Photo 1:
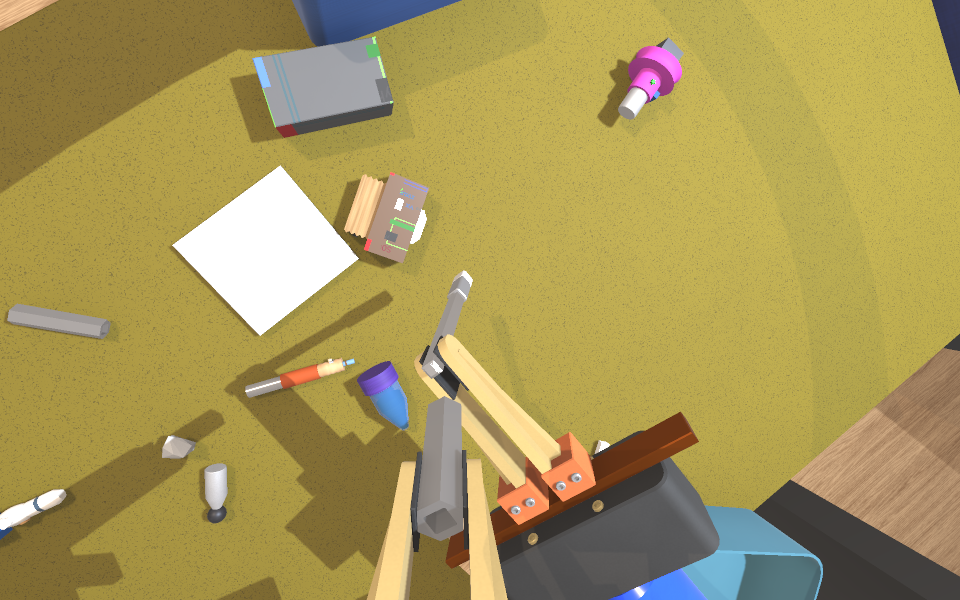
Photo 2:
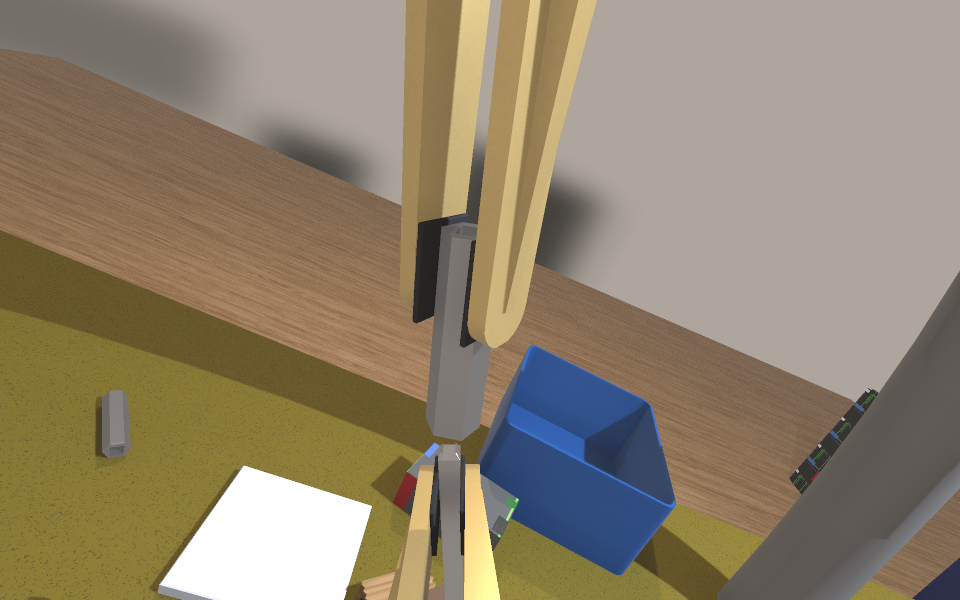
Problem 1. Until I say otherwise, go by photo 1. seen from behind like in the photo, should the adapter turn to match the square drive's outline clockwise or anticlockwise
anticlockwise
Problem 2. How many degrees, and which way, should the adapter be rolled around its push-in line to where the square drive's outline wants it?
10° counterclockwise.
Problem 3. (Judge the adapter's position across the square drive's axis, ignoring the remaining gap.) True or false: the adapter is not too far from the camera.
False
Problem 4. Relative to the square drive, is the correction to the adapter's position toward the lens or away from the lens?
Toward the lens
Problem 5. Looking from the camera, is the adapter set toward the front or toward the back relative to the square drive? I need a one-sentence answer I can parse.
It is set toward the back.
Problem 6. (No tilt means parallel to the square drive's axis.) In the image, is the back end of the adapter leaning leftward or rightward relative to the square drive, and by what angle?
Rightward, 7°
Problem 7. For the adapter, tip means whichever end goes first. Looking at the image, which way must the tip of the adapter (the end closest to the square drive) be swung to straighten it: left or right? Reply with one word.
right
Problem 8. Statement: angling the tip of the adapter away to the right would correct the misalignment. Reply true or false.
true
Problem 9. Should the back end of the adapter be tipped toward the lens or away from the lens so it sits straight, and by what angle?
Away from the lens, 4°
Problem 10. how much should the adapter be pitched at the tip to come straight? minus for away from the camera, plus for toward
+4°
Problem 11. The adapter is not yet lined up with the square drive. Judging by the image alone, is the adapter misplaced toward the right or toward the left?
Toward the right
